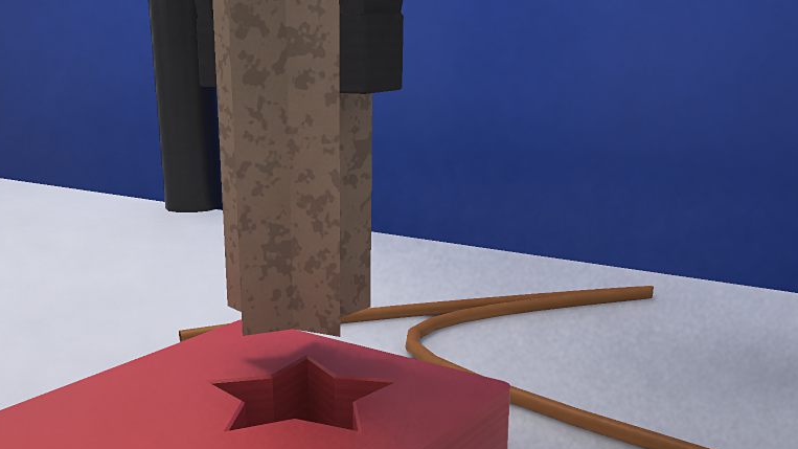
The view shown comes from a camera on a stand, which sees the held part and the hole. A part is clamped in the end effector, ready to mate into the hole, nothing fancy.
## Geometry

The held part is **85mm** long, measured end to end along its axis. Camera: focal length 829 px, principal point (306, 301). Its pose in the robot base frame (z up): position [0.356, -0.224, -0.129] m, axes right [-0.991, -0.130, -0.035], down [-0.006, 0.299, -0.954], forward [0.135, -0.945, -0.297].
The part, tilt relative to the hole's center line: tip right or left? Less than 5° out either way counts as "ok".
ok
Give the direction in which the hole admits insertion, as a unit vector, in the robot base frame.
[0.00, 0.00, -1.00]
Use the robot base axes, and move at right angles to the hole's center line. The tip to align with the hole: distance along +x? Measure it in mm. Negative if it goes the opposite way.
-3.0
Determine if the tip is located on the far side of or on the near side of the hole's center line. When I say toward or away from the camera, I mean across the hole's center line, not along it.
far side
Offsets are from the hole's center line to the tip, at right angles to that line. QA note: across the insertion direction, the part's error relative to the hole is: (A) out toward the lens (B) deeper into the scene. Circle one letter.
B
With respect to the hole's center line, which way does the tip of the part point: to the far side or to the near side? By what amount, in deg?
far side, 1°
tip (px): (296, 314)
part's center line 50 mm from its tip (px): (292, 125)
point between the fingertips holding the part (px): (295, 87)
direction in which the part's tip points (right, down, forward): [0.02, 0.95, 0.32]
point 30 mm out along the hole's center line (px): (295, 278)
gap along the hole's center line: 14.6 mm
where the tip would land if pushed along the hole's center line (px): (298, 364)
